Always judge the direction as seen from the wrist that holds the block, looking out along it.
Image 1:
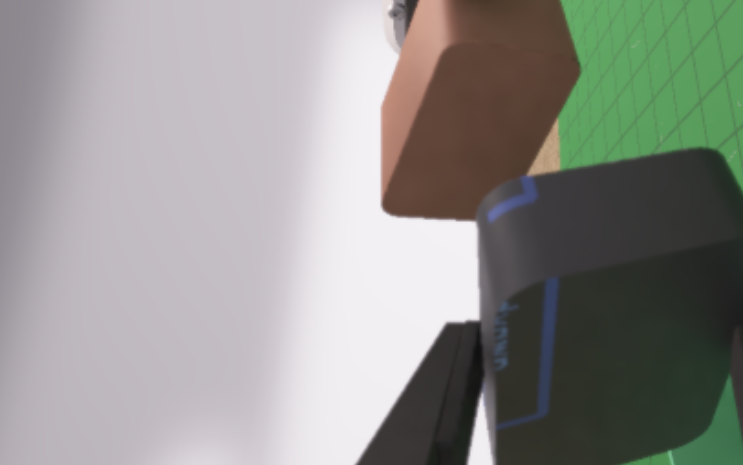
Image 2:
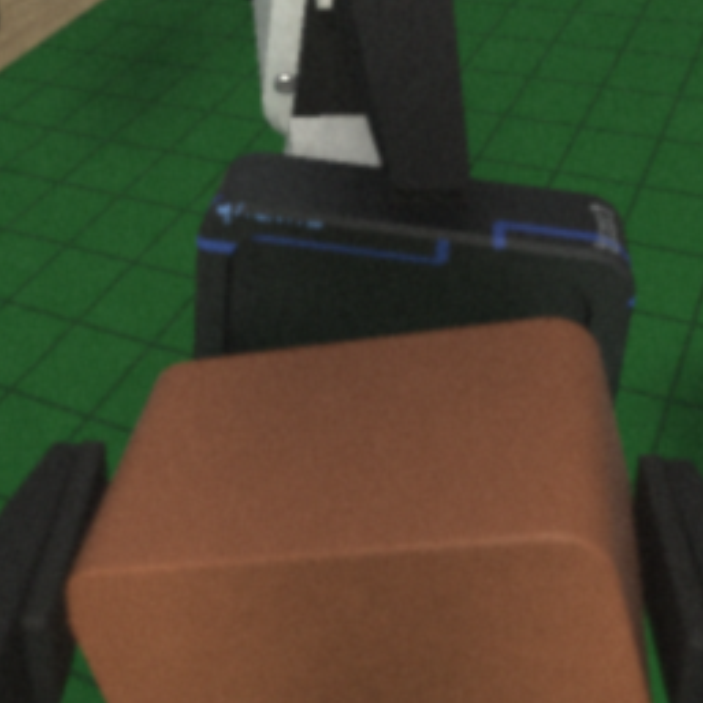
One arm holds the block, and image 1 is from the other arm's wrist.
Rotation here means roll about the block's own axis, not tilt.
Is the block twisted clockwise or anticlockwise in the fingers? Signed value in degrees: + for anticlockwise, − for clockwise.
16

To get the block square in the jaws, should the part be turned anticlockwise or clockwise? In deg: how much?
clockwise, 16 deg
